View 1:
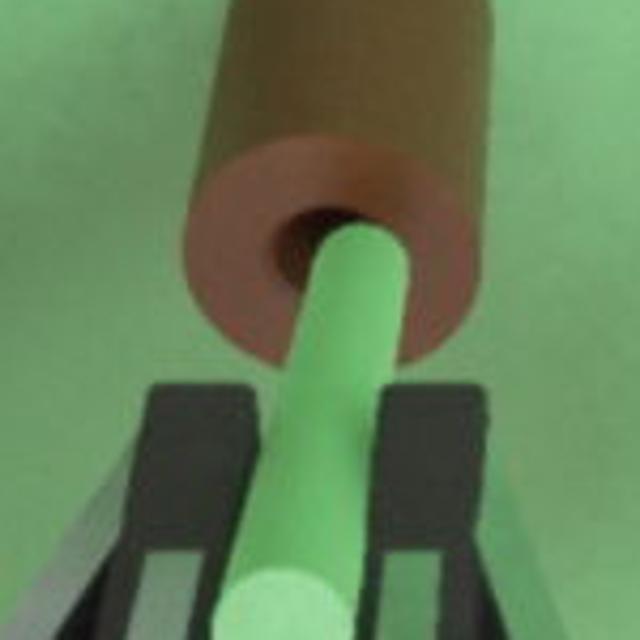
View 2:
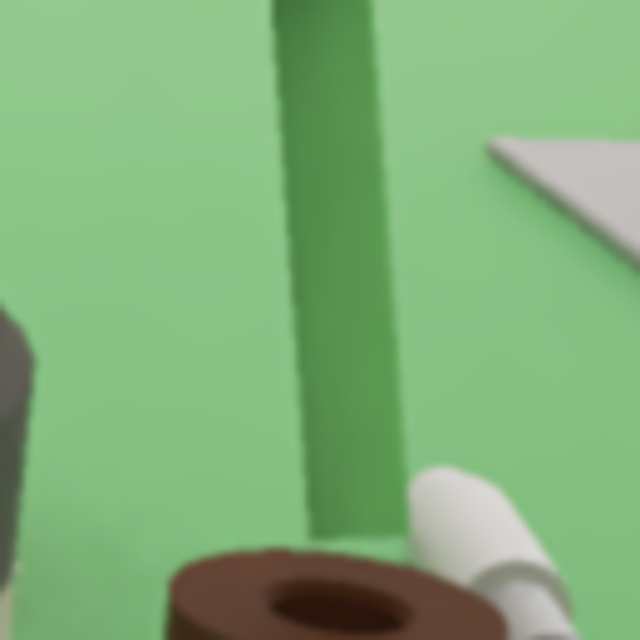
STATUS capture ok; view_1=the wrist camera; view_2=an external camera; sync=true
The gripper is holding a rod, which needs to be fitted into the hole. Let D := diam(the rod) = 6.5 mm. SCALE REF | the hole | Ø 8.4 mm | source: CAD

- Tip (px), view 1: [361, 270]
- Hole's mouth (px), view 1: [331, 261]
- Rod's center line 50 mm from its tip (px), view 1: [308, 511]
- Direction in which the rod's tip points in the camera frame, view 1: [-0.02, -0.28, 0.96]
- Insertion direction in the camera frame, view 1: [0.00, -0.60, 0.80]
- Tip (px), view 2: [360, 538]
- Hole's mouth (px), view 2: [337, 606]
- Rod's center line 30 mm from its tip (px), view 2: [326, 75]
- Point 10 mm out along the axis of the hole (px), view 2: [355, 459]
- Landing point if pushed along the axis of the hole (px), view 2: [353, 592]
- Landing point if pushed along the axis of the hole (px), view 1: [365, 239]
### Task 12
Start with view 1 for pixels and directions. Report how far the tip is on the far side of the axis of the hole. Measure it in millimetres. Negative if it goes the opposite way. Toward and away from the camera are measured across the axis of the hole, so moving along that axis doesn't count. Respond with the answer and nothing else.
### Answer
-2.3
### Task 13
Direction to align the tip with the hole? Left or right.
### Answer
Left
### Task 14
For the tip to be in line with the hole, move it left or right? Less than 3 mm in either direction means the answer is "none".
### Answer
none
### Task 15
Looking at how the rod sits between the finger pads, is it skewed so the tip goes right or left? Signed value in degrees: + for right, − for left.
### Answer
-1
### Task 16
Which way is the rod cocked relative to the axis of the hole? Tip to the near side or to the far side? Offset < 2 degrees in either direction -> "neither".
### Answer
Far side
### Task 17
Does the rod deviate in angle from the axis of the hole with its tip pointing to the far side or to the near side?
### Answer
Far side
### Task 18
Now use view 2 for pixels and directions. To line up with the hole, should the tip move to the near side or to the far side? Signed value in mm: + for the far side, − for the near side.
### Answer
-3.0
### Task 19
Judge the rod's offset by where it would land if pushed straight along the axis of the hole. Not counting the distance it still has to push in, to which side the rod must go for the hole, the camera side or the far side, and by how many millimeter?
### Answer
To the camera side, 3.0 mm.
